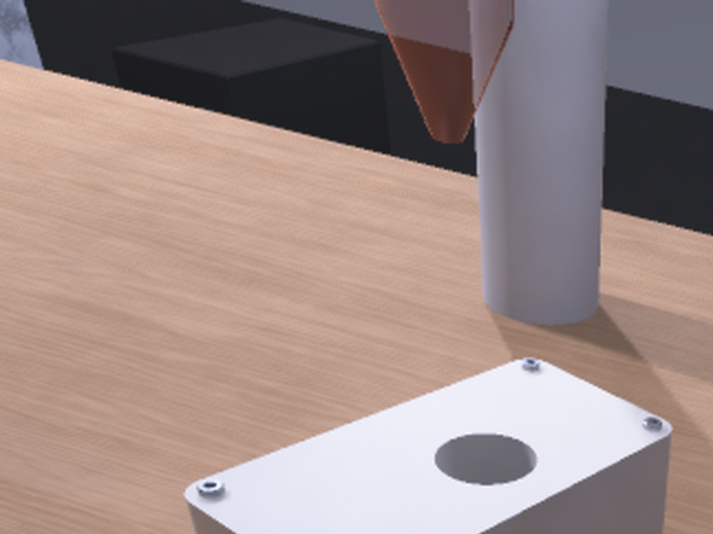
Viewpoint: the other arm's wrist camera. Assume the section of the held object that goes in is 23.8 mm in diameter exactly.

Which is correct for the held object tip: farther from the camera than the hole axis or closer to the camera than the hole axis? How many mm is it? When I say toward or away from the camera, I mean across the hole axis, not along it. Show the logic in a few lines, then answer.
Tip at [447, 137], hole at [486, 458]
Gap along the axis ≈ 73.2 mm
Pushed straight in, it lands at [468, 466]
Its miss has a component of 7.7 px closer to the camera
Scale that way ≈ 2.15 px/mm
Offset = 7.7 / 2.15 = 3.6 mm
Answer: 3.6 mm closer
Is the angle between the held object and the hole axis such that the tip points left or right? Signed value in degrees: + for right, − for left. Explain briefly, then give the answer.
Tip at [447, 137]
10 mm back along its center line: [446, 81]
If it were straight, that would be at [443, 79]
The difference has a component of 2.7 px right
At about 5.64 px/mm, that's 2.7 / 5.64 = 0.5 mm
Its rear end leans asin(0.5 / 10) = 3° that way, so its tip points left
Answer: -3
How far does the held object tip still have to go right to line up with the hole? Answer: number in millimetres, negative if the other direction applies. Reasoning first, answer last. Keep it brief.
Tip at [447, 137], hole at [486, 458]
Gap along the axis ≈ 73.2 mm
Pushed straight in, it lands at [468, 466]
Its miss has a component of 18.4 px left
Scale that way ≈ 4.27 px/mm
Offset = 18.4 / 4.27 = 4.3 mm
Answer: 4.3
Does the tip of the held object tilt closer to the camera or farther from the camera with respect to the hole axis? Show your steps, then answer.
If it were straight, the held object would be seen about 75° from end-on
It's seen about 71° from end-on
Its rear end leans 75 - 71 = 4° closer to the camera, so its tip points farther from the camera
Answer: farther
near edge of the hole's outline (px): [488, 485]
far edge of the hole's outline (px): [484, 433]
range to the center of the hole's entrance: 25.6 cm
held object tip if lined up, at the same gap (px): [470, 134]
